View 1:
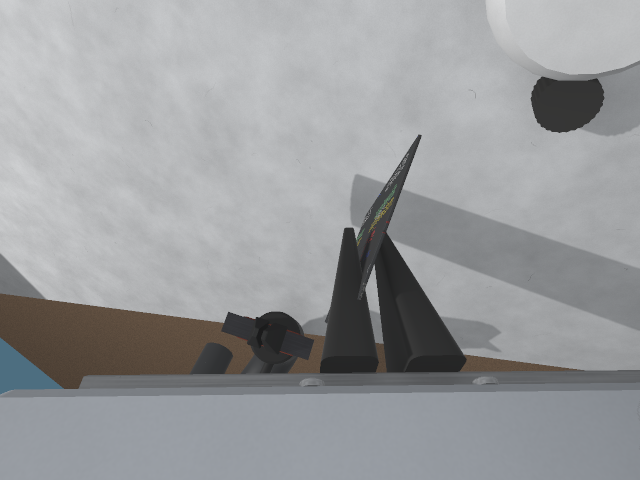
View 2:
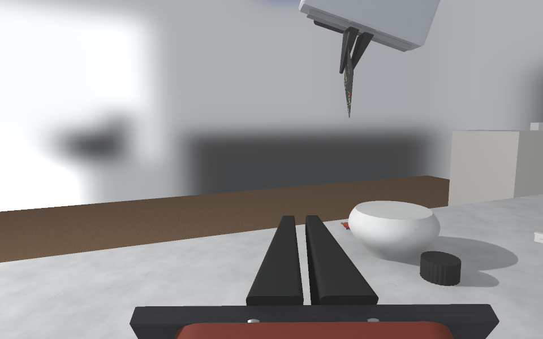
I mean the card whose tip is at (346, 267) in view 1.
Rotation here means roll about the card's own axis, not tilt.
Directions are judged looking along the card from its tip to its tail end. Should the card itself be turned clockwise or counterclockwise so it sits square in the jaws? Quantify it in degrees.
22° clockwise
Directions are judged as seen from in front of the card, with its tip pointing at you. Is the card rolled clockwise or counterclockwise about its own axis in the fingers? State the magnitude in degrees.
22° counterclockwise
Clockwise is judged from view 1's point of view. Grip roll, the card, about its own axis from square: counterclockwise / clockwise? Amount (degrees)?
22° clockwise
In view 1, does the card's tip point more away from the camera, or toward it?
Away
